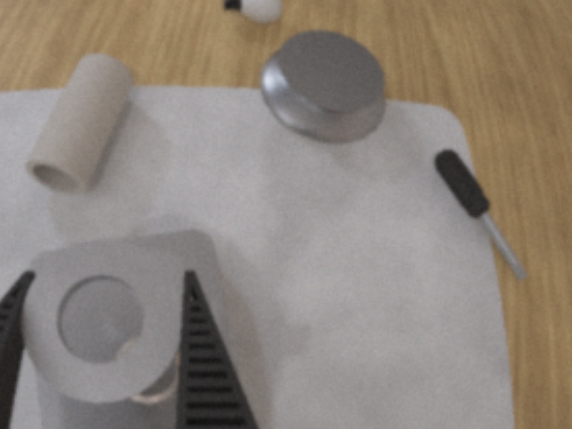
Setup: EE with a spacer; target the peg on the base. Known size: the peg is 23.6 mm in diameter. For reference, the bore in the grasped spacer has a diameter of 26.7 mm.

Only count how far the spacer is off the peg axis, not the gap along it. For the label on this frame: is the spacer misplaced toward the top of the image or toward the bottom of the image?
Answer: Top
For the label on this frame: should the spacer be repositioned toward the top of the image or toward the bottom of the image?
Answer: Bottom
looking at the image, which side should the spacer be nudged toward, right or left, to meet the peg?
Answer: right
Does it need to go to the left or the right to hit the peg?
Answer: right
